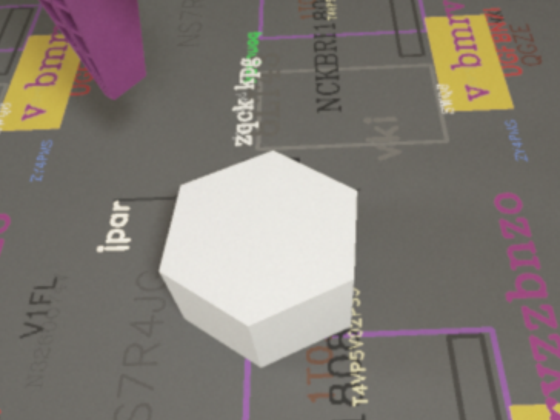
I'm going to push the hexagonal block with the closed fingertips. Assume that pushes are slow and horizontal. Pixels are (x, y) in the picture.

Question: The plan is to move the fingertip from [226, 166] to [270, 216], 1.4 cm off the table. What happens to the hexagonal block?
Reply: It slides, and turns clockwise by about 5° (seen from above).
